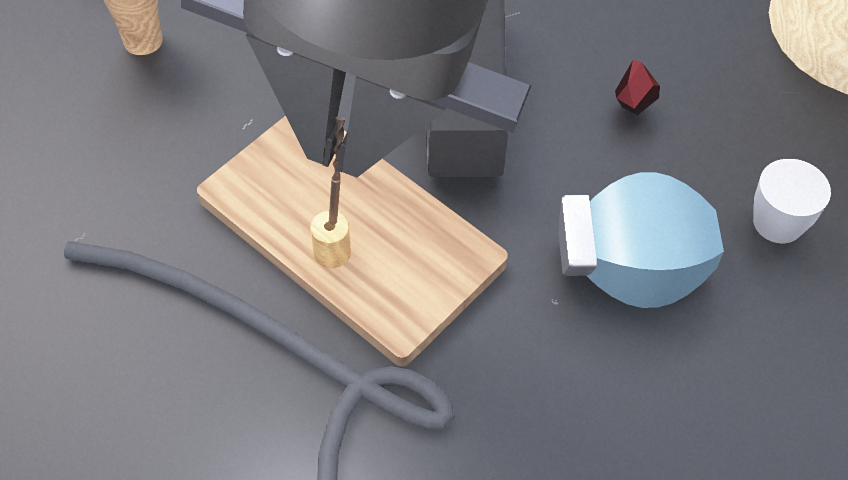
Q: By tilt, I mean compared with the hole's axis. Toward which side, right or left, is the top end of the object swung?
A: right

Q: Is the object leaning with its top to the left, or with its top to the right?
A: Top to the right

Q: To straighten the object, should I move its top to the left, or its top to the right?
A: Top to the left

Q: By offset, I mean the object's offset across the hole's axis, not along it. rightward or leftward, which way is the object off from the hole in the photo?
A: rightward

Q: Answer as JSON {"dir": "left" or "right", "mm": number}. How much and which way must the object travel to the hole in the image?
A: {"dir": "left", "mm": 1}

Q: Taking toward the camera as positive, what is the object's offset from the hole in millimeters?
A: -1 mm

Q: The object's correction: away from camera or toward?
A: Toward the camera.

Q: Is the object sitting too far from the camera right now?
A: Yes
